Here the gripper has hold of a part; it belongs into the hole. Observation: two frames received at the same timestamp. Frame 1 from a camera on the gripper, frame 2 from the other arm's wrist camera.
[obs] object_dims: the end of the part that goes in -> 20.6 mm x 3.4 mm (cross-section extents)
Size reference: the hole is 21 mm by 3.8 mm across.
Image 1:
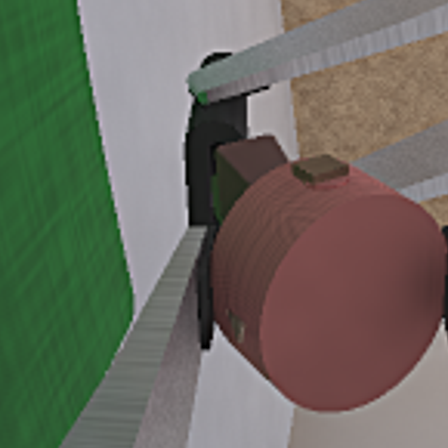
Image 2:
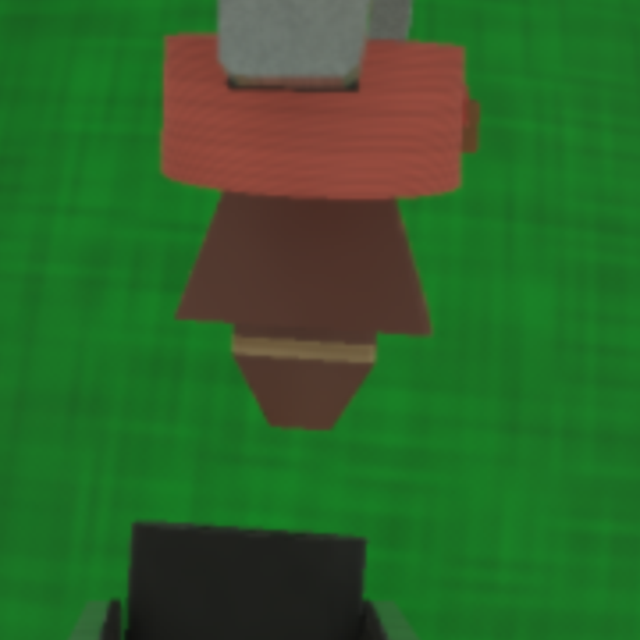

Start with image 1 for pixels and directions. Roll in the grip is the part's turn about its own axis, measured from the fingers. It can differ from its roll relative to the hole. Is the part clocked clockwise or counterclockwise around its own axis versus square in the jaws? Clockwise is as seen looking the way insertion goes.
counterclockwise

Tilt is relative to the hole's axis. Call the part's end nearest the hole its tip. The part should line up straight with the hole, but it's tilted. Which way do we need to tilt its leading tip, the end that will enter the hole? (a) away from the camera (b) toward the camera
b

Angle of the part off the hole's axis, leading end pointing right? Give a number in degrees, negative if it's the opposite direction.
-26

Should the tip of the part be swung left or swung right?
It should be swung right.

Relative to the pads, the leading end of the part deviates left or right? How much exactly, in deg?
30° left

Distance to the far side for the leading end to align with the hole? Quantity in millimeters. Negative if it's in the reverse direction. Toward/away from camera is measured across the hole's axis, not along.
5.0

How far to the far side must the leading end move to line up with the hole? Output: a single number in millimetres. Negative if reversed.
5.0
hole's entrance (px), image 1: (219, 185)
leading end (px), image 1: (216, 195)
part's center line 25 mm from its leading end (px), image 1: (270, 238)
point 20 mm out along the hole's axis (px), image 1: (216, 224)
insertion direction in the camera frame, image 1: [-0.06, -0.25, 0.97]
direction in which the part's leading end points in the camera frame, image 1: [-0.50, -0.17, 0.85]
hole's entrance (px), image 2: (259, 532)
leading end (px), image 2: (300, 426)
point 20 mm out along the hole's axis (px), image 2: (268, 398)
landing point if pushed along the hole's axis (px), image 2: (293, 534)
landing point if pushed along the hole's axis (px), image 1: (218, 165)

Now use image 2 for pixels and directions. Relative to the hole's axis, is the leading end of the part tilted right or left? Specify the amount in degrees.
1° right
